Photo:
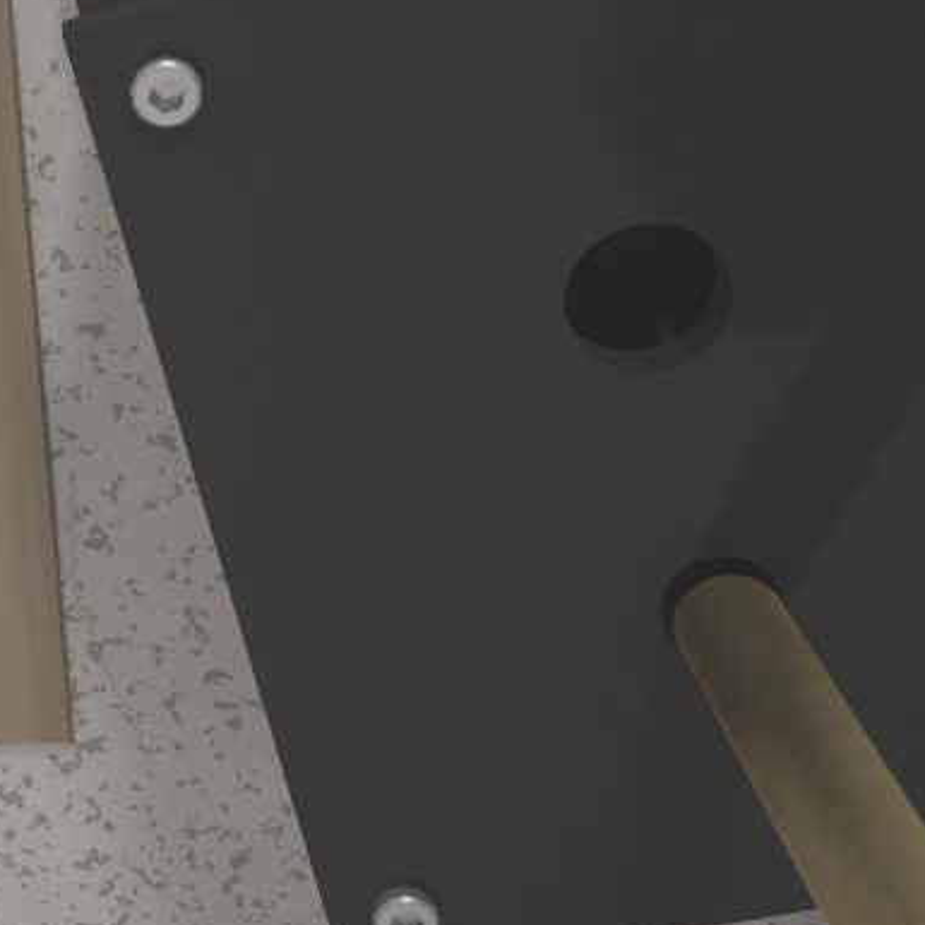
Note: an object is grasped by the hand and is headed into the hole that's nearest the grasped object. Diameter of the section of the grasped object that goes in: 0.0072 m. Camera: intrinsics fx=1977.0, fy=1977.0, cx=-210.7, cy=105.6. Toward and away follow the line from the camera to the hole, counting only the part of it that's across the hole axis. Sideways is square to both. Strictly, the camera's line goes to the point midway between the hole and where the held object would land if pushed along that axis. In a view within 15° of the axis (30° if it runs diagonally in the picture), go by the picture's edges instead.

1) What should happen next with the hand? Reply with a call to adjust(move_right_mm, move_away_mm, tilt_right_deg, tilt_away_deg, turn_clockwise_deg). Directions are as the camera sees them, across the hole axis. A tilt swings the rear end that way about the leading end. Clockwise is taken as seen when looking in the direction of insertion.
adjust(0.0, -0.1, 0, 0, 0)
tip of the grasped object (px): [728, 622]
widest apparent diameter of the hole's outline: 117 px
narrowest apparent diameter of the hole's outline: 97 px
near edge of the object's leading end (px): [704, 580]
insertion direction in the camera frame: [0.14, -0.28, 0.95]
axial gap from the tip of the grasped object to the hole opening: 1.7 mm
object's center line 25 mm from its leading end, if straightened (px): [867, 860]
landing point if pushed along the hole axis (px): [721, 609]
